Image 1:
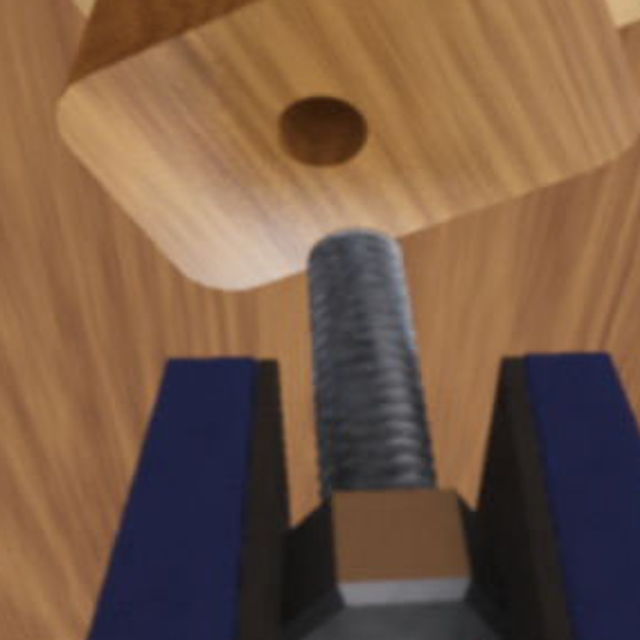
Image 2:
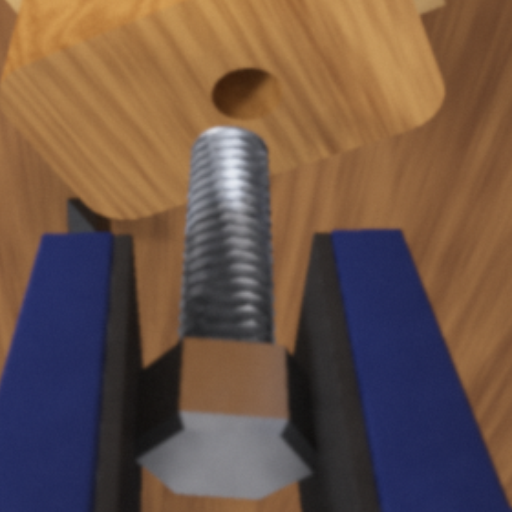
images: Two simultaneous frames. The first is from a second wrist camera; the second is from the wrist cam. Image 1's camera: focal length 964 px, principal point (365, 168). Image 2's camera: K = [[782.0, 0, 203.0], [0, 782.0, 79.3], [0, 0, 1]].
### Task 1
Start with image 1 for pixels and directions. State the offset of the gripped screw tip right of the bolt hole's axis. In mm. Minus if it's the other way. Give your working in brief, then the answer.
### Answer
Leading end at (353, 258), bolt hole at (321, 132)
Gap along the axis ≈ 12.0 mm
Pushed straight in, it lands at (351, 161)
Its miss has a component of 30.2 px right
Scale that way ≈ 11.23 px/mm
Offset = 30.2 / 11.23 = 2.7 mm
=> 2.7
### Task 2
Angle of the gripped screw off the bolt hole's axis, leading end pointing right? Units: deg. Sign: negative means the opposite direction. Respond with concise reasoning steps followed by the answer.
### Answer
Leading end at (353, 258)
20 mm back along its center line: (377, 481)
If it were straight, that would be at (358, 482)
The difference has a component of 18.9 px right
At about 15.25 px/mm, that's 18.9 / 15.25 = 1.2 mm
Its back end leans asin(1.2 / 20) = 3° that way, so its leading end points left
=> -3
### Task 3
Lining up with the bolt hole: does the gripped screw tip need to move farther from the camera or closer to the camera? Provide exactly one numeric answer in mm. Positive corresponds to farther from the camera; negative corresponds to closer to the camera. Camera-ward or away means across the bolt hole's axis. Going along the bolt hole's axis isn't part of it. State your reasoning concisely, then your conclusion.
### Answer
Image 1: leading end at (353, 258), bolt hole at (321, 132)
Image 2: leading end at (229, 151), bolt hole at (247, 94)
Let g be the gap along the axis, d the offset away from image 1's camera, and s the offset to the right in image 1
s ≈ 2.7 mm
In image 1 it looks 10.2 mm out along the axis: 0.64 g + 0.77 d - 0.02 s = 10.2
In image 2 it looks 5.5 mm out along the axis: 0.68 g - 0.73 d - 0.09 s = 5.5
Solving: g = 12.0 mm, d = 3.3 mm
=> -3.3
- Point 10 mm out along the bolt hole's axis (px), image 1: (320, 212)
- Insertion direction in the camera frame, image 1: [-0.02, -0.66, 0.75]
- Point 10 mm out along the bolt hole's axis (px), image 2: (253, 159)
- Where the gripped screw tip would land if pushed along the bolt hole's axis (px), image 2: (224, 72)
